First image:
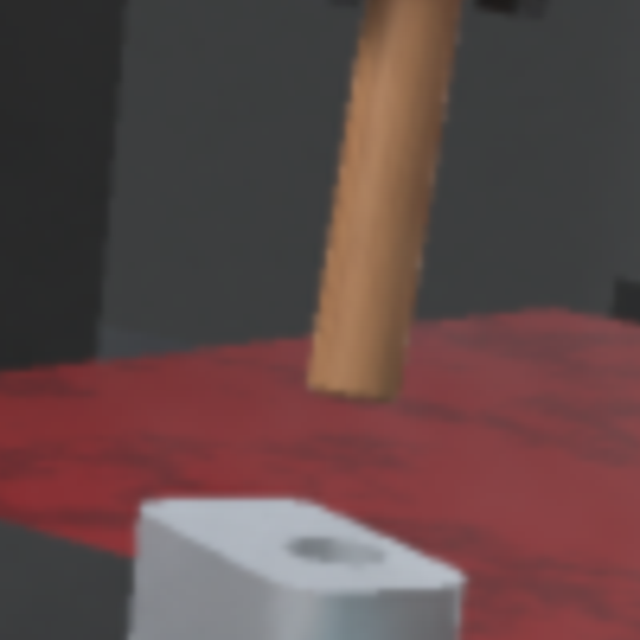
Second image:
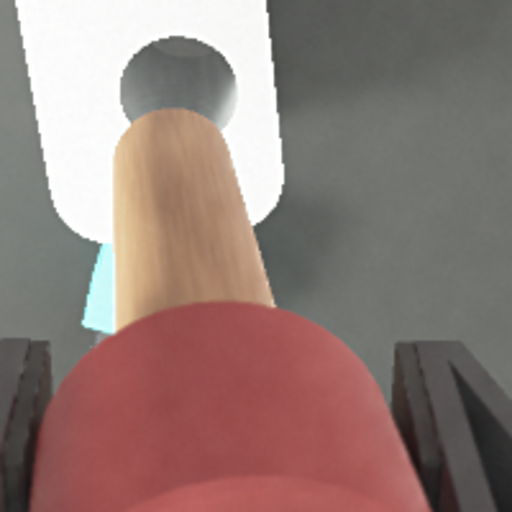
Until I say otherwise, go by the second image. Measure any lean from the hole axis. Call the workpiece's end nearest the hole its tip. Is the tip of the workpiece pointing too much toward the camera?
No
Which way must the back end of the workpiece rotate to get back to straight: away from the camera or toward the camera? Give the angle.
Away from the camera, 5°
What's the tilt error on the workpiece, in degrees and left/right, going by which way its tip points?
5° left
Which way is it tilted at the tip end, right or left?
left
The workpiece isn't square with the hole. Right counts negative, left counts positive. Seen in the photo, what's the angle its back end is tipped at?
-5°
